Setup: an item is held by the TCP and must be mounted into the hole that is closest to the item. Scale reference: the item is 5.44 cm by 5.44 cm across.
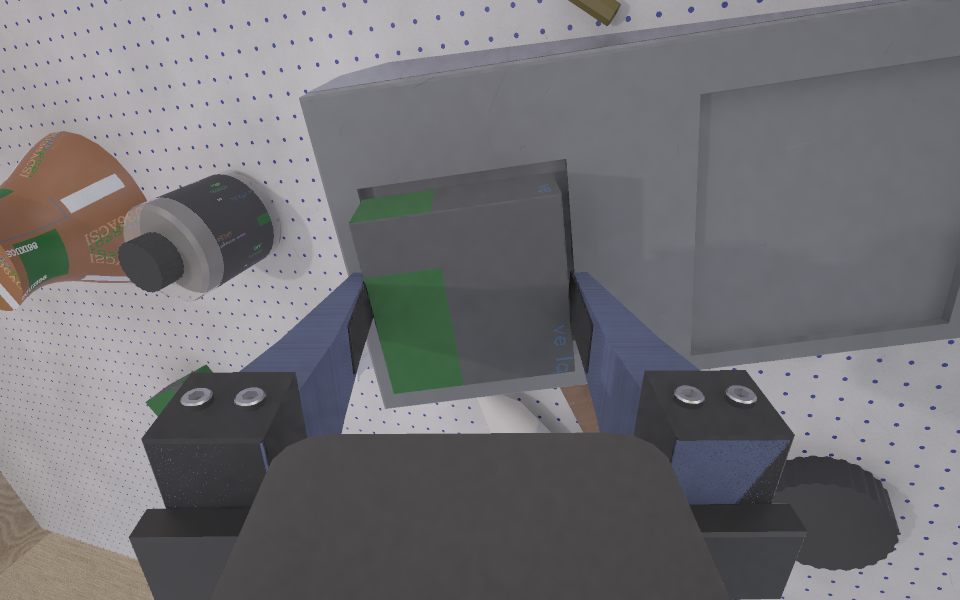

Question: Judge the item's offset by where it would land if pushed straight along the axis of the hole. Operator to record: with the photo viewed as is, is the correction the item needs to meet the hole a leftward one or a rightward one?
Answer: Rightward

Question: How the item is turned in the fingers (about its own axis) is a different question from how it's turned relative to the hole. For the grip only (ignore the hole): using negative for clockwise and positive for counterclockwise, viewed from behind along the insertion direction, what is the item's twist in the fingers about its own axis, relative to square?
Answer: 8°
